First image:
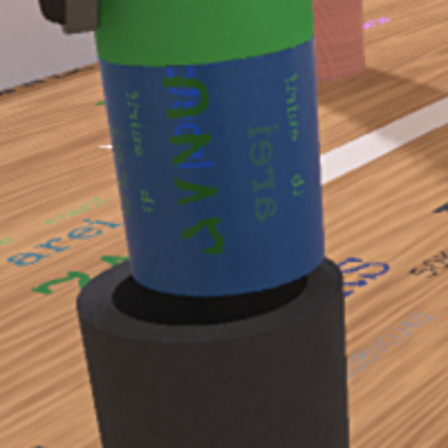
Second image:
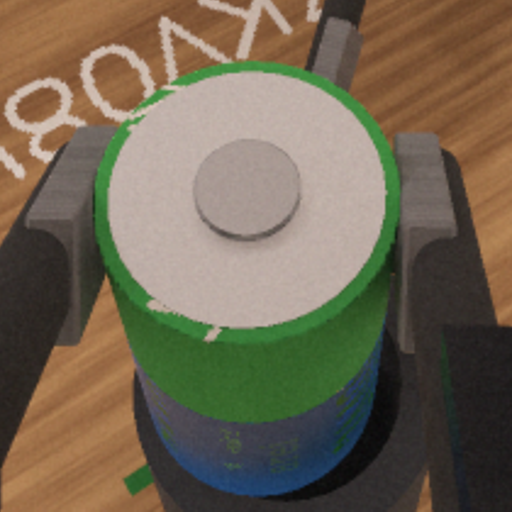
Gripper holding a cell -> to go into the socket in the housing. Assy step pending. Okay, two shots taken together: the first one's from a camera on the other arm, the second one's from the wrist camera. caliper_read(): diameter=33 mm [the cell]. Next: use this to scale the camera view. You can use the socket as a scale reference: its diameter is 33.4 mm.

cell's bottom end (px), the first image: [228, 260]
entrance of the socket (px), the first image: [209, 286]
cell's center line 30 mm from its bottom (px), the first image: [208, 72]
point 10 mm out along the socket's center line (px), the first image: [203, 228]
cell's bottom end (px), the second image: [261, 375]
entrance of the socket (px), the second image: [288, 381]
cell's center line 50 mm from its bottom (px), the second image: [250, 233]
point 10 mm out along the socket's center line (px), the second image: [287, 357]
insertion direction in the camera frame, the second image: [-0.03, 0.60, 0.80]
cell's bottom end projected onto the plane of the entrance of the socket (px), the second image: [262, 383]
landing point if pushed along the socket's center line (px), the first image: [230, 281]

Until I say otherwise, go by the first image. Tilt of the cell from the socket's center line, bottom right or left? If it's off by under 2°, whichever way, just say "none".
none

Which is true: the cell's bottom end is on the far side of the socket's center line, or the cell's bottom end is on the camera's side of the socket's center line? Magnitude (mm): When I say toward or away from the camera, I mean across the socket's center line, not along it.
far side, 1.4 mm

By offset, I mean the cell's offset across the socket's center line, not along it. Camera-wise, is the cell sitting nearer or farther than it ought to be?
farther

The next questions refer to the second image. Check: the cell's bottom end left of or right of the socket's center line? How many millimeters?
left, 3.9 mm

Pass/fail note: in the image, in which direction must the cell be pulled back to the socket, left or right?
Right
